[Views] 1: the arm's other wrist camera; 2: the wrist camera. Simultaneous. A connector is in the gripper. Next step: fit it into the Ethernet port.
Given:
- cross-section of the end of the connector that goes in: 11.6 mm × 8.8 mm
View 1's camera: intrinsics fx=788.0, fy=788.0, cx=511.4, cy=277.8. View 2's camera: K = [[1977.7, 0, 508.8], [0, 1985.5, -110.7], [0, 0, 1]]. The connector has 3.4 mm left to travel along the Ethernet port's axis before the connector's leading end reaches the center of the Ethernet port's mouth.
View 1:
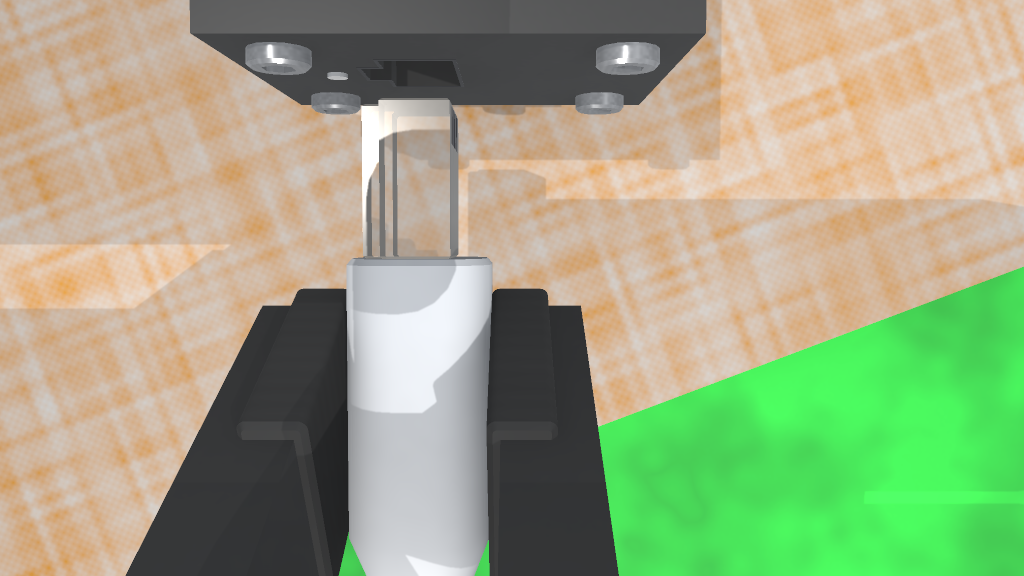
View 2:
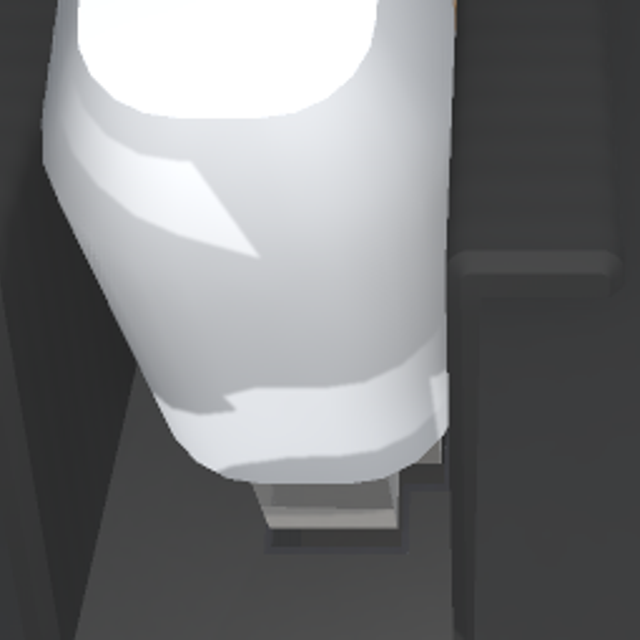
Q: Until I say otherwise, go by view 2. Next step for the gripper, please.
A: It's lined up and straight, so guide it straight in.

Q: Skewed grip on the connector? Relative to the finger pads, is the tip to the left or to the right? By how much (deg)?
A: 0 degrees

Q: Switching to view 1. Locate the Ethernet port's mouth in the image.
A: (422, 74)

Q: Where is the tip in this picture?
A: (421, 107)

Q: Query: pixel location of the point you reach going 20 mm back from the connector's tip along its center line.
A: (422, 307)

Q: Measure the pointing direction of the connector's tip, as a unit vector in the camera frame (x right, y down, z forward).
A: [0.00, -1.00, -0.05]

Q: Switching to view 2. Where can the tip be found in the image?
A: (339, 418)

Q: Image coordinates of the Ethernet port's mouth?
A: (341, 434)

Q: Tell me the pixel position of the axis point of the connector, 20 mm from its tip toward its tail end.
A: (306, 282)

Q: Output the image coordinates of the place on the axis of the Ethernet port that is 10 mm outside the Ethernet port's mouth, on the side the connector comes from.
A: (327, 376)

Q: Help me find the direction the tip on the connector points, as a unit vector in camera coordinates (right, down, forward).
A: [0.00, 0.53, 0.85]

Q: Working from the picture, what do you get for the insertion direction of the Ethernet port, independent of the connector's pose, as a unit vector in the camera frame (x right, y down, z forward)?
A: [0.00, 0.53, 0.85]

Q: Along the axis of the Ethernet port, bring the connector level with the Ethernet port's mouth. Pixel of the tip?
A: (343, 436)

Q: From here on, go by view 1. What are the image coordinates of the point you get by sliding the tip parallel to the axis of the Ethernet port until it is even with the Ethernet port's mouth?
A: (421, 73)

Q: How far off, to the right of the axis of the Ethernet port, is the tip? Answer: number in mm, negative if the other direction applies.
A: -0.1
